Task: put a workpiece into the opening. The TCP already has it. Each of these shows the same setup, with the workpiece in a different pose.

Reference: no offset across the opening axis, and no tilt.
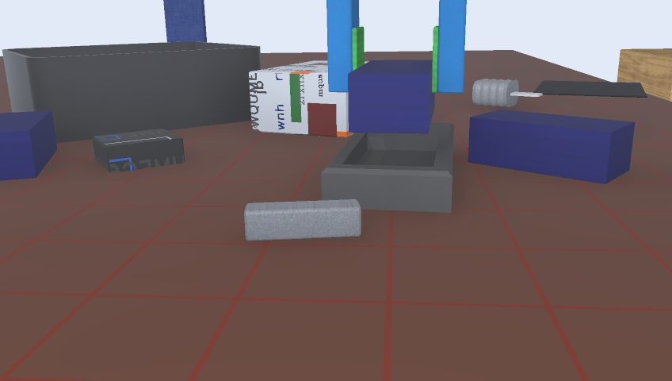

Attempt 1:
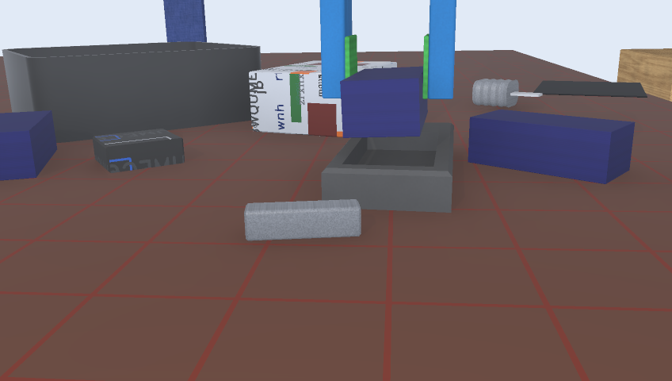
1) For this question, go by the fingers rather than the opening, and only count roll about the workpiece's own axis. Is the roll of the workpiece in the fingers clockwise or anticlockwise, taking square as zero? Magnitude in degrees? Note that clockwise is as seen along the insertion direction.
0 degrees
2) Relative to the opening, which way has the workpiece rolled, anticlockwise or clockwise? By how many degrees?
0 degrees
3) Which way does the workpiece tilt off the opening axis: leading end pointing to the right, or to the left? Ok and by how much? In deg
Right, 2 degrees
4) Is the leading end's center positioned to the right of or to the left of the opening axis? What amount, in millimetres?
Left, 2.5 mm

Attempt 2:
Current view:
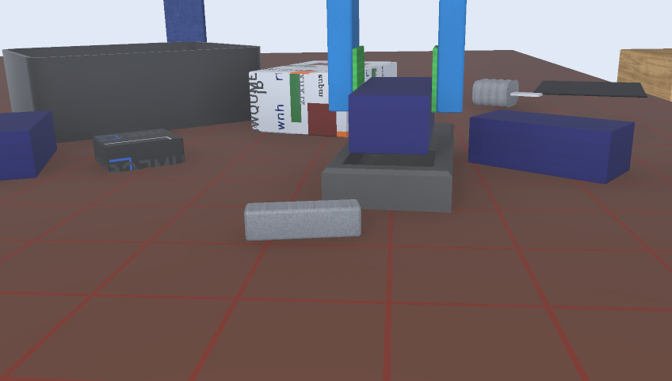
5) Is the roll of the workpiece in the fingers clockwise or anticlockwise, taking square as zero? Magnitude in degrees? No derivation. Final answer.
0 degrees
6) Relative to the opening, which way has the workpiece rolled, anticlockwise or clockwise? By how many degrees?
0 degrees
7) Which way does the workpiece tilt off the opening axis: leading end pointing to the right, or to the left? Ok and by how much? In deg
0 degrees
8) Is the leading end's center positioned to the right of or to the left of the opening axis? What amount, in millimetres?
0.0 mm

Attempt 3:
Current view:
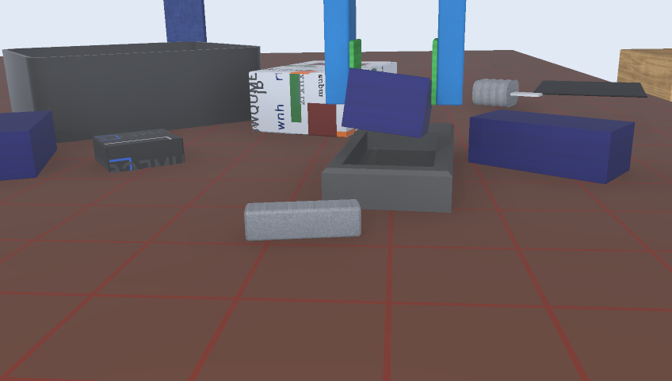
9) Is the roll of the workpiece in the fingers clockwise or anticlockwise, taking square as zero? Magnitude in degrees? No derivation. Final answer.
0 degrees
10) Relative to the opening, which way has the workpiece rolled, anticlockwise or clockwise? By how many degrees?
Clockwise, 1 degree
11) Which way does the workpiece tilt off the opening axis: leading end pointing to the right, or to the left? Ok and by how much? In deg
Left, 8 degrees
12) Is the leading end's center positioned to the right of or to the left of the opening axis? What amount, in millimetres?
Left, 2.7 mm

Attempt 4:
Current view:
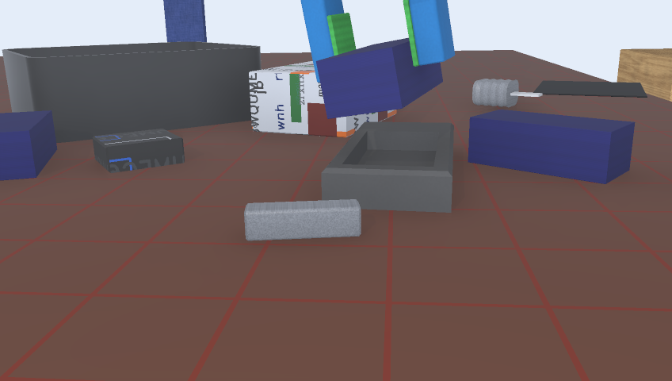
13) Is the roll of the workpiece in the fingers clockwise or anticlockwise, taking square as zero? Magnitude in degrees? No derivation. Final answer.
0 degrees
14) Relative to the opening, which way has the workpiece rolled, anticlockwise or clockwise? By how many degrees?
Clockwise, 12 degrees
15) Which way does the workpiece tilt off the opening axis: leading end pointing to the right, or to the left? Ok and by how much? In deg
Right, 10 degrees
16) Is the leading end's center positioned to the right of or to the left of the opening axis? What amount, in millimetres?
Left, 2.3 mm

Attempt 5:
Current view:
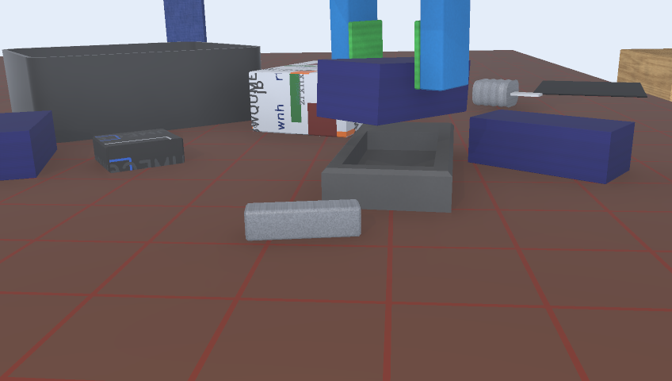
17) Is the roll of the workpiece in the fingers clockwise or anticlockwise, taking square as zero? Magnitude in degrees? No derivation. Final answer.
0 degrees
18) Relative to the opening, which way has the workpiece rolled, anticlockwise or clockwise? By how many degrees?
Clockwise, 30 degrees
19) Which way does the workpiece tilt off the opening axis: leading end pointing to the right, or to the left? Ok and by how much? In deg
Left, 2 degrees
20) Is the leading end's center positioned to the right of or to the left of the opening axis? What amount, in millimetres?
Left, 0.2 mm

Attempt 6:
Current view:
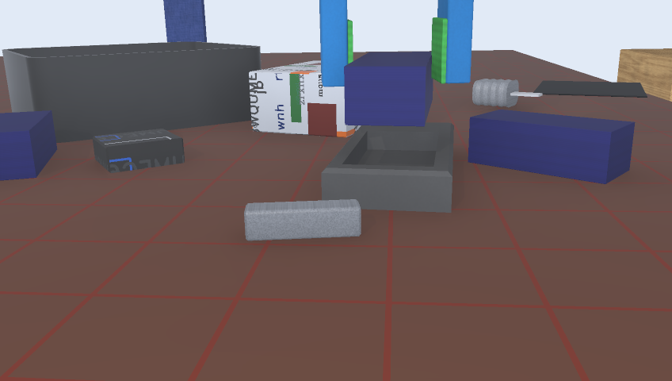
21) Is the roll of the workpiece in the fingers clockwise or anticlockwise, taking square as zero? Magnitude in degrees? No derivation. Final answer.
Clockwise, 14 degrees
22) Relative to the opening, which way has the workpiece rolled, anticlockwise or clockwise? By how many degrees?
0 degrees
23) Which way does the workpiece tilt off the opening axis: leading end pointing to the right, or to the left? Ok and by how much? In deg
0 degrees
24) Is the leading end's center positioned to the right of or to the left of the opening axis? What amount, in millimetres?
Left, 1.1 mm

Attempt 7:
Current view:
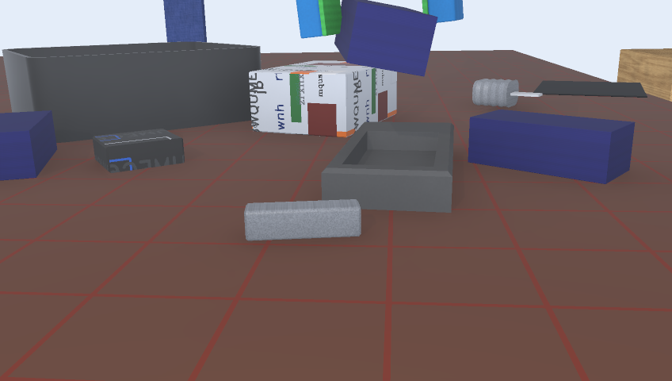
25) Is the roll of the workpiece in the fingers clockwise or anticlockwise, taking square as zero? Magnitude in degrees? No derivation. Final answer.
Anticlockwise, 26 degrees
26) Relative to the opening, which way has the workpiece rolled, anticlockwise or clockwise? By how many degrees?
Anticlockwise, 15 degrees
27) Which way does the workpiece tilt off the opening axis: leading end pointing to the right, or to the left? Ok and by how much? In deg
Left, 12 degrees
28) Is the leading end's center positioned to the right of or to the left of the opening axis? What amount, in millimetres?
Left, 8.6 mm
